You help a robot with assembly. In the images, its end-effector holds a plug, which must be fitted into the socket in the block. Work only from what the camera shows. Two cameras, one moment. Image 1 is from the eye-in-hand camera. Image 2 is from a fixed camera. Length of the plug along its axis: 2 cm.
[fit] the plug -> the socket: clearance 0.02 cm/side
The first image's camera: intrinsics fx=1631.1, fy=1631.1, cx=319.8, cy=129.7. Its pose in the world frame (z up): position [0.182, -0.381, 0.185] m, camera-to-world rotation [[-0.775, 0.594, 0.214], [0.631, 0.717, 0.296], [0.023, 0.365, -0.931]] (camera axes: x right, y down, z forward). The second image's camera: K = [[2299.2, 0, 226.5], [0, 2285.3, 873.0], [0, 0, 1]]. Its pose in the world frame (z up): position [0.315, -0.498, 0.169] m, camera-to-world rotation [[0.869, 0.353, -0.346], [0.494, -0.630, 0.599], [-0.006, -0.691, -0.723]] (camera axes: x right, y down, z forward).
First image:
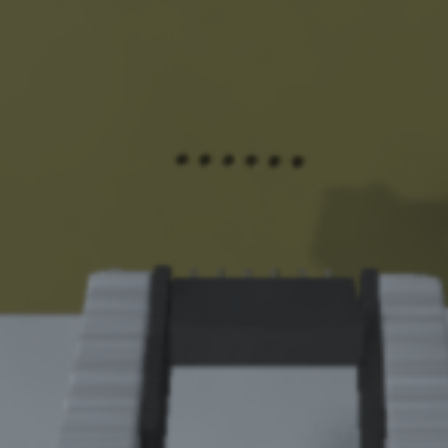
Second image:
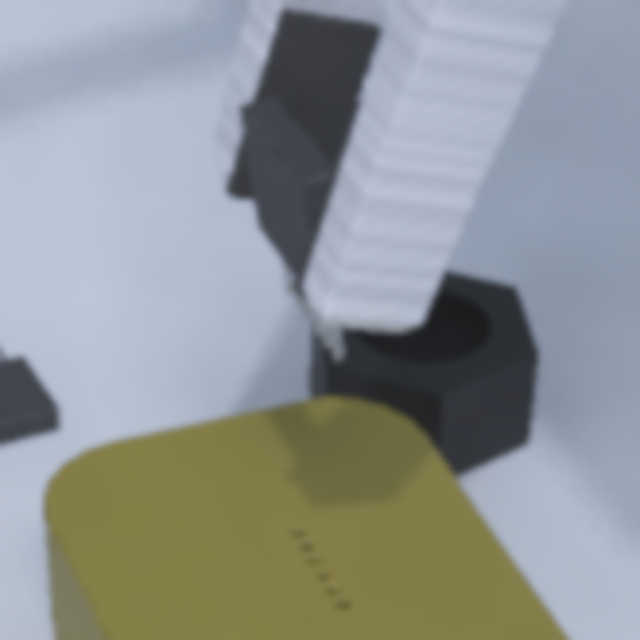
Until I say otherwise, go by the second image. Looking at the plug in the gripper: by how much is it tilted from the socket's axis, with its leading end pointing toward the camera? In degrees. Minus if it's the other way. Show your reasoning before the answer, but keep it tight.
If it were straight, the plug would be seen about 57° from end-on
It's seen about 56° from end-on
Its back end leans 57 - 56 = 1° toward the camera, so its leading end points away from the camera
Answer: -1

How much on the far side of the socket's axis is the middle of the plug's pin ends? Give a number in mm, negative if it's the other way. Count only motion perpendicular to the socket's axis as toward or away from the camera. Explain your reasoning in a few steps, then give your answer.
The second image: leading end at (314, 323), socket at (319, 567)
The first image: leading end at (261, 272), socket at (240, 161)
Let g be the gap along the axis, d the offset away from the second image's camera, and s the offset to the right in the second image
s ≈ -1.2 mm
In the second image it looks 23.2 mm out along the axis: 0.78 g + 0.62 d = 23.2
In the first image it looks 2.6 mm across the axis (right is positive): 0.94 d - 0.33 s = 2.6
Solving: g = 27.9 mm, d = 2.3 mm
Answer: 2.3

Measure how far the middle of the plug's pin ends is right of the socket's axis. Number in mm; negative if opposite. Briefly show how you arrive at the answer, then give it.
Leading end at (314, 323), socket at (319, 567)
Gap along the axis ≈ 27.8 mm
Pushed straight in, it lands at (308, 553)
Its miss has a component of 11.3 px left
Scale that way ≈ 9.65 px/mm
Offset = 11.3 / 9.65 = 1.2 mm
Answer: -1.2

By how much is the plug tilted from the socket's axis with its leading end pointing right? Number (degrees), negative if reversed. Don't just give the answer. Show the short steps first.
Leading end at (314, 323)
10 mm back along its center line: (301, 232)
If it were straight, that would be at (316, 230)
The difference has a component of 15.6 px left
At about 10.86 px/mm, that's 15.6 / 10.86 = 1.4 mm
Its back end leans asin(1.4 / 10) = 8° that way, so its leading end points right
Answer: 8

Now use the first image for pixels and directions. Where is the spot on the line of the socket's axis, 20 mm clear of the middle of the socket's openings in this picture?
(236, 238)

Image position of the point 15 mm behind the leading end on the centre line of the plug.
(266, 328)

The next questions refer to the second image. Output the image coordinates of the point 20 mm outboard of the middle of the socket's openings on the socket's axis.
(324, 406)

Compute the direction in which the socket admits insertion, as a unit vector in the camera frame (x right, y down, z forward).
[0.01, 0.69, 0.72]

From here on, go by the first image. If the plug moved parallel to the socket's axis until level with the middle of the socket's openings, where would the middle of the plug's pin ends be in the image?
(264, 160)

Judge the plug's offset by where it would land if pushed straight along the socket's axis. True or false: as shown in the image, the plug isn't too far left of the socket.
True
